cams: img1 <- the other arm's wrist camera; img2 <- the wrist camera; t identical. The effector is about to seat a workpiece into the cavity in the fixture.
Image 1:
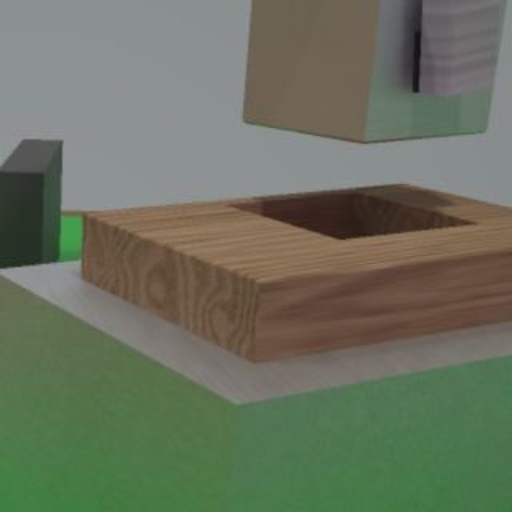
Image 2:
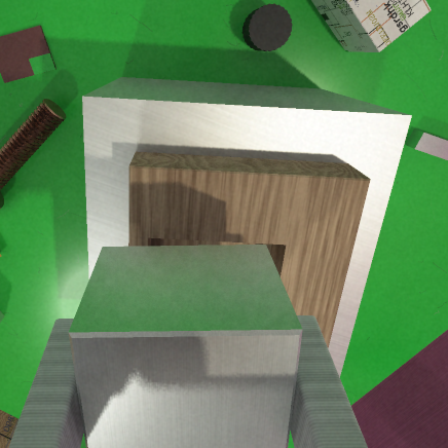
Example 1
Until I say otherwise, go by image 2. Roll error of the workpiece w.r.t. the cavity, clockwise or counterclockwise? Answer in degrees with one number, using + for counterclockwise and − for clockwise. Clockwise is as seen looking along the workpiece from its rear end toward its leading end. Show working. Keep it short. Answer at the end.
Across its leading end, its midline runs from [112, 312] to [258, 310]
Matched to the cavity, that would run from [111, 307] to [257, 314]
So it's rolled about 4° counterclockwise
=> 4

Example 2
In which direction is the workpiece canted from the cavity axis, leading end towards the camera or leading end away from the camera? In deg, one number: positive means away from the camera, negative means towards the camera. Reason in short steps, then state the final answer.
If it were straight, the workpiece would be seen about 38° from end-on
It's seen about 38° from end-on
Its rear end leans 38 - 38 = 0°
=> 0

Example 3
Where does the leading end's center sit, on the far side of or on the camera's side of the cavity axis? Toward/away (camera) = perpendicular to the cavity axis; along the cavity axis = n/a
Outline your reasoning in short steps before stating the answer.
Image 2: leading end at [185, 311], cavity at [211, 299]
Image 1: leading end at [360, 128], cavity at [348, 213]
Let g be the gap along the axis, d the offset away from image 2's camera, and s the offset to the right in image 2
s ≈ -9.3 mm
In image 2 it looks 2.8 mm out along the axis: 0.59 g + 0.81 d + 0.04 s = 2.8
In image 1 it looks 24.4 mm out along the axis: 0.98 g - 0.15 d - 0.12 s = 24.4
Solving: g = 21.9 mm, d = -12.0 mm
=> Camera's side
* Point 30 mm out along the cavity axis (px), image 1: [361, 104]
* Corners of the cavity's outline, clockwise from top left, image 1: [224, 204], [355, 192], [481, 223], [340, 240]
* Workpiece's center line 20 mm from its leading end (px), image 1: [369, 55]
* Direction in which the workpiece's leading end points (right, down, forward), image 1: [-0.01, 0.94, 0.35]
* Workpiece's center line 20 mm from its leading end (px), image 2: [185, 358]
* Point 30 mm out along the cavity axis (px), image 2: [218, 358]
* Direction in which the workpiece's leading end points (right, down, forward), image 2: [0.00, -0.37, 0.93]
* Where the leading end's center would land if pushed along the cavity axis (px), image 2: [184, 273]
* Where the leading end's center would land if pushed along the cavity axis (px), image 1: [351, 204]

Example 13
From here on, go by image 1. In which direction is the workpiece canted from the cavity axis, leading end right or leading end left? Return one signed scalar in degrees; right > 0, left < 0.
0
